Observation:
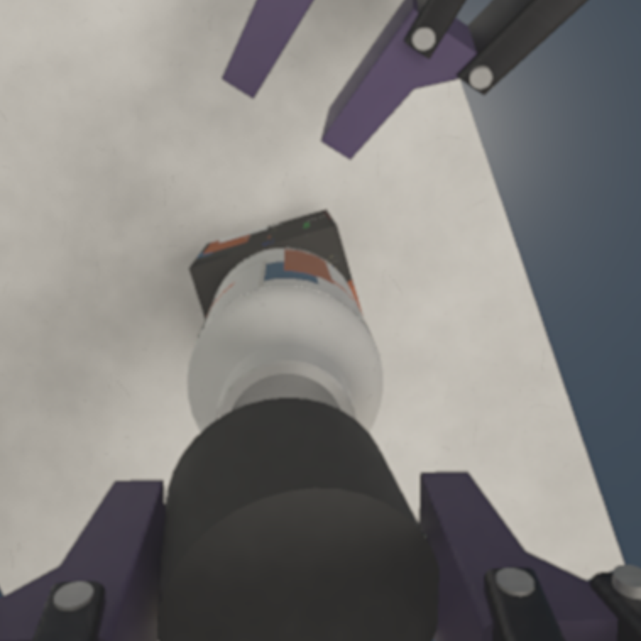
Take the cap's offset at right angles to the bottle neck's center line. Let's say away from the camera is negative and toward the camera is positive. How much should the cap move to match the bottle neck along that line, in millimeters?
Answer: -6.4 mm
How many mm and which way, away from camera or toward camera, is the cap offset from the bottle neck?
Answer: 6.4 mm toward the camera.
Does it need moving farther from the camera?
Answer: Yes.
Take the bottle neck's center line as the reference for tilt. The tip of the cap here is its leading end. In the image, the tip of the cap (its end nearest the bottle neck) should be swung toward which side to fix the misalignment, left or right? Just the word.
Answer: right
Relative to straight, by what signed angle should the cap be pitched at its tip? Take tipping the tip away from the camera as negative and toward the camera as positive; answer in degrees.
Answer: -4.5°
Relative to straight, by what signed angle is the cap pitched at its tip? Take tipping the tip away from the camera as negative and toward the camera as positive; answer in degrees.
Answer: +4.5°
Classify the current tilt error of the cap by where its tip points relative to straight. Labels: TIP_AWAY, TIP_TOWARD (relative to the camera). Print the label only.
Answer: TIP_TOWARD
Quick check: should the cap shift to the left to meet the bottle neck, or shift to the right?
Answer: It should shift to the right.
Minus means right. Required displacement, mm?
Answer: -1.5 mm
